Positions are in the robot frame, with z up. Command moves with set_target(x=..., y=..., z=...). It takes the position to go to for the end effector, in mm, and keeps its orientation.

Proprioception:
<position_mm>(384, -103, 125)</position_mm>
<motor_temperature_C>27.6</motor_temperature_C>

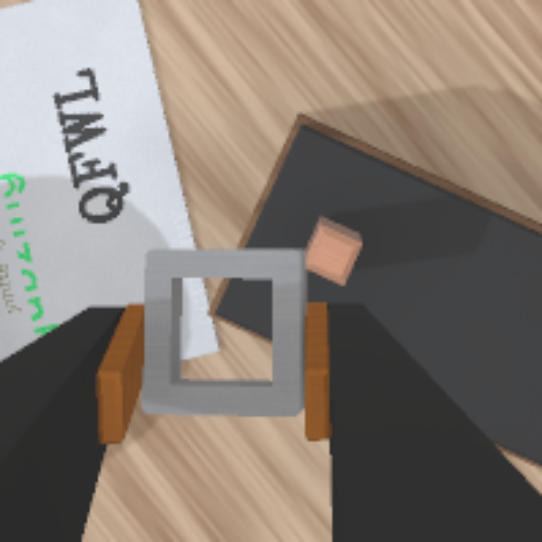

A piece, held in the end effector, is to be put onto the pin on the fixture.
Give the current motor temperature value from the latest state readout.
27.6 C

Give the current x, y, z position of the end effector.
(384, -103, 125)

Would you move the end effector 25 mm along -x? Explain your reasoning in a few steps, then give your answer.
Now at (384, -103, 125)
Move by (-25, 0, 0)
x: 384 - 25 = 359
y: -103 + 0 = -103
z: 125 + 0 = 125
Answer: set_target(x=359, y=-103, z=125)
